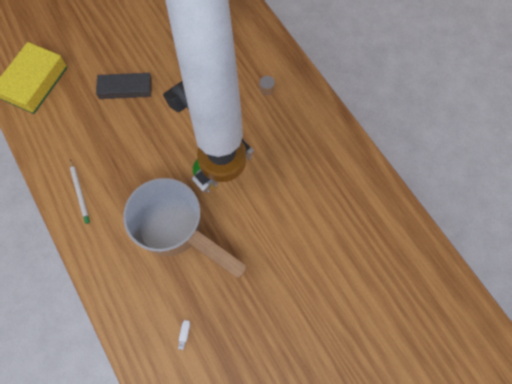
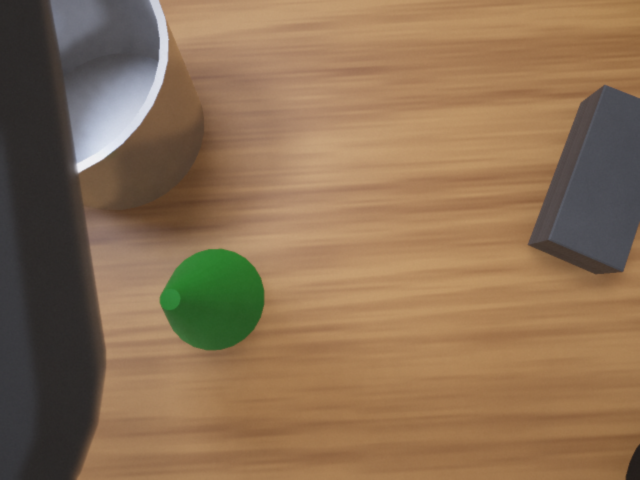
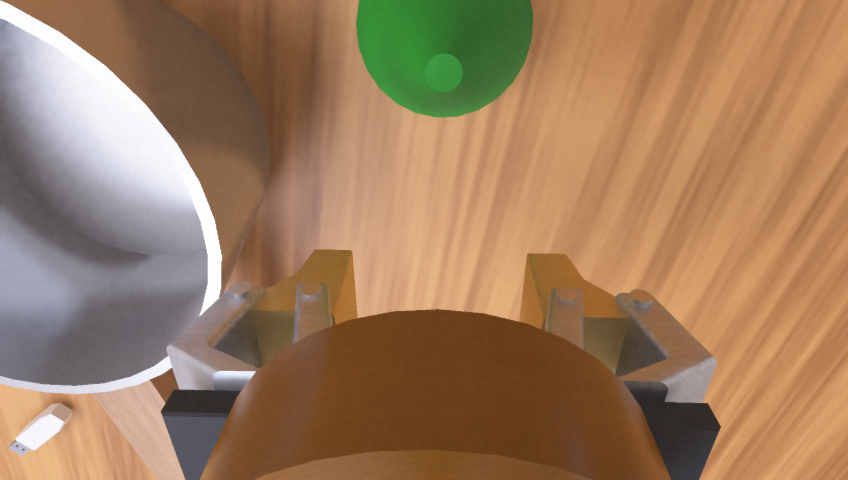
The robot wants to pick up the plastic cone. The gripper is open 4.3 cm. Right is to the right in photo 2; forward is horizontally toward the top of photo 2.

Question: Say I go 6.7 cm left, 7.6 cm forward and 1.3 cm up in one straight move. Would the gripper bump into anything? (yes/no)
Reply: no
